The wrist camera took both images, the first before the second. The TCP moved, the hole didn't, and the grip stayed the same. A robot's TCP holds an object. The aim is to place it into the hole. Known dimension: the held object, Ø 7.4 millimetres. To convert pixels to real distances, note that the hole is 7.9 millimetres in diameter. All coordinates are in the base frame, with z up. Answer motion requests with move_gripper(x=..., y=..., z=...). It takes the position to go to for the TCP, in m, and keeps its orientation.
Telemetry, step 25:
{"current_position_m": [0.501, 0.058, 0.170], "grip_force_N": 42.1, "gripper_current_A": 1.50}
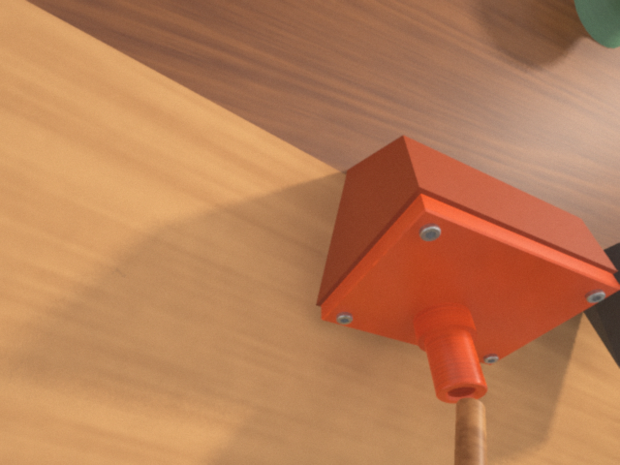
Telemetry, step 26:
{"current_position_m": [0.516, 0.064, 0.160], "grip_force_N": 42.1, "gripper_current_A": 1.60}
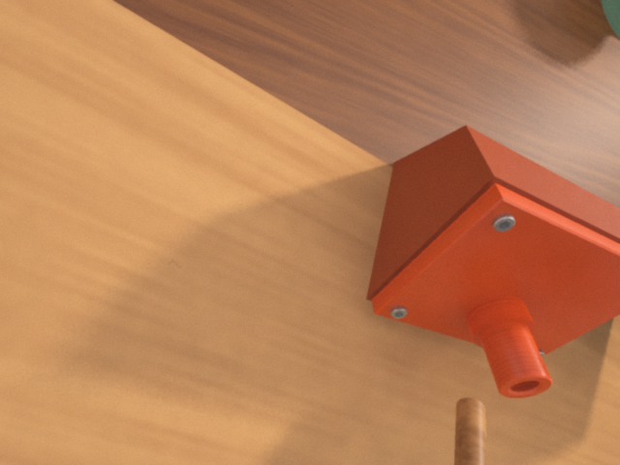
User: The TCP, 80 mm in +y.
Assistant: move_gripper(x=0.516, y=0.144, z=0.160)
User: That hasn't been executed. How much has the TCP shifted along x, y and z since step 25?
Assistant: [0.015, 0.006, -0.010]
